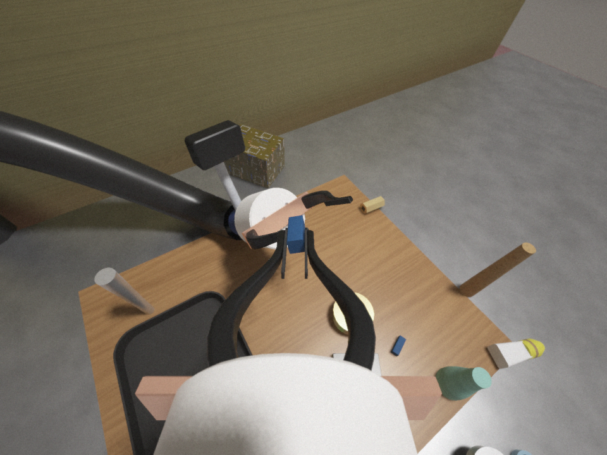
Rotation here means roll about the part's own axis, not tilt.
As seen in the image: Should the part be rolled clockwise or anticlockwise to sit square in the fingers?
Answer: clockwise

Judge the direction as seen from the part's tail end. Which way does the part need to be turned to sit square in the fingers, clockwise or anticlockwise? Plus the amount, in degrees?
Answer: 11° clockwise
